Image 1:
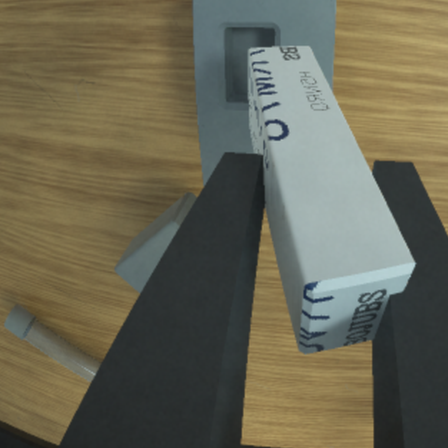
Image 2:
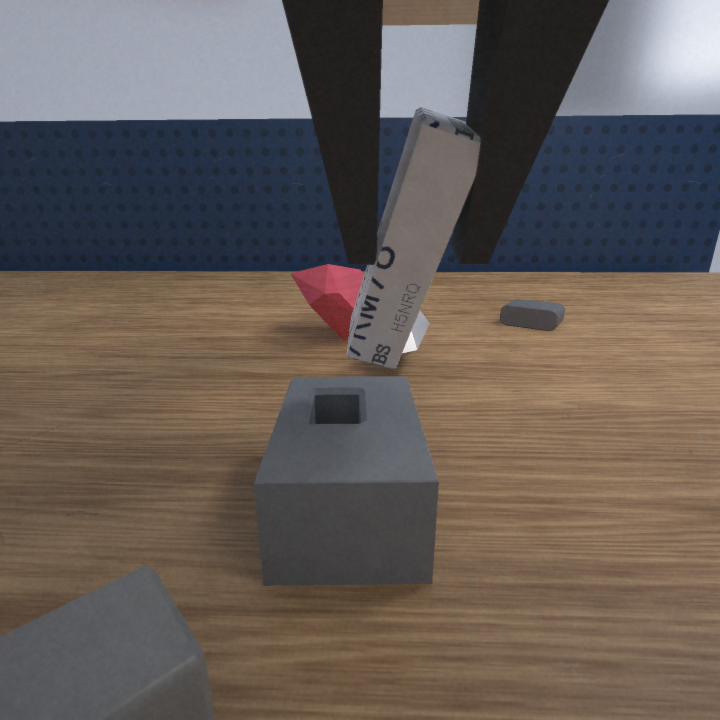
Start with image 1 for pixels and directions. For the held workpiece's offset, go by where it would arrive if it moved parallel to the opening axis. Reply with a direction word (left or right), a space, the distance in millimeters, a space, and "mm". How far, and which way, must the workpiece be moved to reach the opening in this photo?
left 10 mm
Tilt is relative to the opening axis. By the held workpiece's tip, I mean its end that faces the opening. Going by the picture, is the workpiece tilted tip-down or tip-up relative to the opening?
tip-up
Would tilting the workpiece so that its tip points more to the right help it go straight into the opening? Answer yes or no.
yes
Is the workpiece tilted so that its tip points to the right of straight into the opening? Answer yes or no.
no
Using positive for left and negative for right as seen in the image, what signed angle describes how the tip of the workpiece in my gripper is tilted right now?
15°
